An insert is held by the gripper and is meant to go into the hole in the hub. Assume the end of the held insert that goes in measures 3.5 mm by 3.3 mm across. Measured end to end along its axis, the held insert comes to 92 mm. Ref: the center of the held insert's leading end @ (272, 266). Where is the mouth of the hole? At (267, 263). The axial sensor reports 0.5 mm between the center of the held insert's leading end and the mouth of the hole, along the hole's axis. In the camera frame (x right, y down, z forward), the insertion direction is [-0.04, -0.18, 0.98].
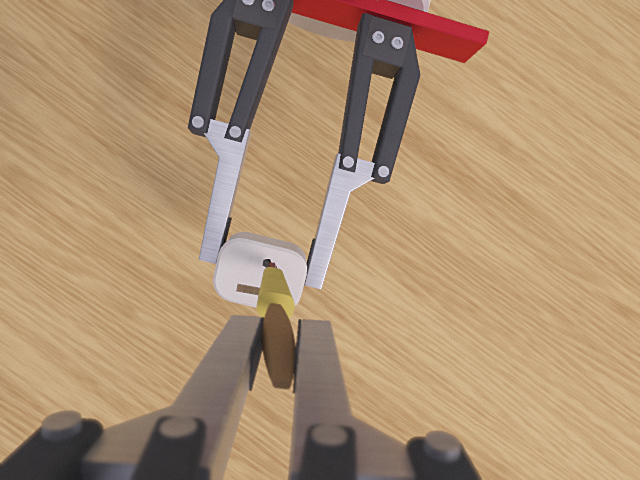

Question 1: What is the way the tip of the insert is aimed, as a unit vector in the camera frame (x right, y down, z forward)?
[-0.12, -0.20, 0.97]
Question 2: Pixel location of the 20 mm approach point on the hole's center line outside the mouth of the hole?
(263, 276)
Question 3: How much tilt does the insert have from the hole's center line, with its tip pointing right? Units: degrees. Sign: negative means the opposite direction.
-4
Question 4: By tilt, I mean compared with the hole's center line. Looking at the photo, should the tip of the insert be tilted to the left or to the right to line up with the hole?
To the right.
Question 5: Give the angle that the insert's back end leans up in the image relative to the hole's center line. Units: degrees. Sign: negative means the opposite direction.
-1
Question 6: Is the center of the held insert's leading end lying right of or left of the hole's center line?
Right
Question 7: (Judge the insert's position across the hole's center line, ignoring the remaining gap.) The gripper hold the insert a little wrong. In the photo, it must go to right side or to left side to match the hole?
Left side
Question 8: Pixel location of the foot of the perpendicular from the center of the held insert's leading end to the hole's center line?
(267, 263)
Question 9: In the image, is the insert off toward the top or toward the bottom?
Bottom
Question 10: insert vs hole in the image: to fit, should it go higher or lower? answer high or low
high
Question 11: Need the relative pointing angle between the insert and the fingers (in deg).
6°
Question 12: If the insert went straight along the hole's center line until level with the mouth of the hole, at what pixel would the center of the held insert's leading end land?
(272, 265)
